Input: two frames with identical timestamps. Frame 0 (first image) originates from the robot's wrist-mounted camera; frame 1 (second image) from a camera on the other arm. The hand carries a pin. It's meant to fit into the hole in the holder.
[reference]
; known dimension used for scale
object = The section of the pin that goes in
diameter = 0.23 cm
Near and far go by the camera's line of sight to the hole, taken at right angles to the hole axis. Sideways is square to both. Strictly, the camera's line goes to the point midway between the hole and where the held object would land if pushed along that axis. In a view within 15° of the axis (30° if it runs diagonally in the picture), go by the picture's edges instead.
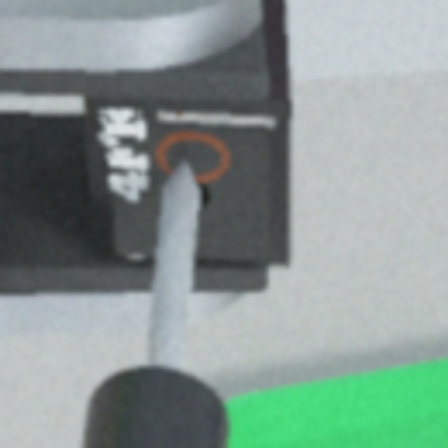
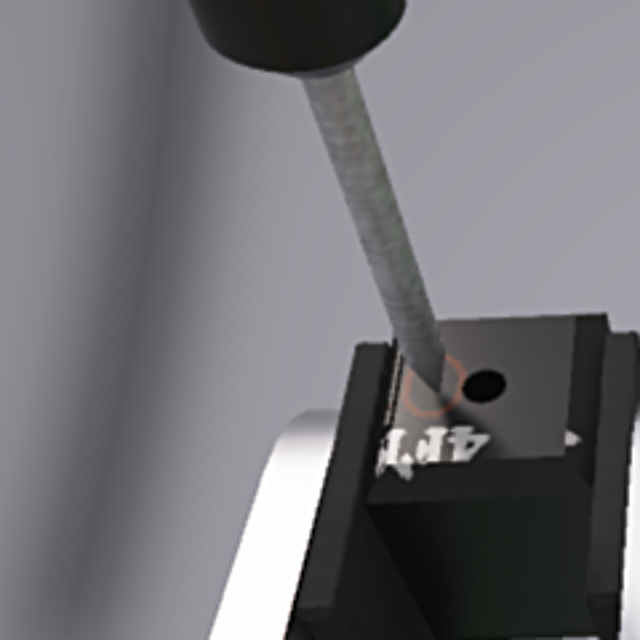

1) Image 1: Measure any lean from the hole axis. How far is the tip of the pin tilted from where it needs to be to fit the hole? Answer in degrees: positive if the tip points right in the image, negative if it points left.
+2°
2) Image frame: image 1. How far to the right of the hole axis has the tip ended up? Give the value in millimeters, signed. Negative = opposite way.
-0.5
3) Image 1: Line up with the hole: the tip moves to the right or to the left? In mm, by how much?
right, 0.5 mm
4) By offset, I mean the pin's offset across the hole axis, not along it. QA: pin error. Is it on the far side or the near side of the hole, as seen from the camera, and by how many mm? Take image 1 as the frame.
Near side, 2.6 mm
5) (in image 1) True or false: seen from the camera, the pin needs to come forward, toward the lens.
False
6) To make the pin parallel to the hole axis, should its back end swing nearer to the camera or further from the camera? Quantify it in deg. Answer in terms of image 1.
nearer, 3°
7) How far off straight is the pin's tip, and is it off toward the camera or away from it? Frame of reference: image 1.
3°, toward the camera
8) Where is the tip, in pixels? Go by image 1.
(184, 162)
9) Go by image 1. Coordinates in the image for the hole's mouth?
(191, 195)
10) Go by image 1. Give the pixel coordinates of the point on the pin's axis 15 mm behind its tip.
(170, 302)
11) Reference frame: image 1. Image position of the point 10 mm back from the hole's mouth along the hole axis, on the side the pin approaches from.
(189, 279)
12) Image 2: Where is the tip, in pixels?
(437, 391)
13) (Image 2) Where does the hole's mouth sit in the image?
(484, 386)
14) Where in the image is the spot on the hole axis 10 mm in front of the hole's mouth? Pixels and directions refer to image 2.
(439, 261)
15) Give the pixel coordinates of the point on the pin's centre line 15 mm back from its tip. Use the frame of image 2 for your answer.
(371, 201)
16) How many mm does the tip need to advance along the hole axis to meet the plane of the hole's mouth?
0.2 mm
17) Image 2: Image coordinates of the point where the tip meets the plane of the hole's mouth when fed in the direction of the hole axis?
(438, 393)
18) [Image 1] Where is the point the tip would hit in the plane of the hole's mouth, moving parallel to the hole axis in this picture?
(184, 161)
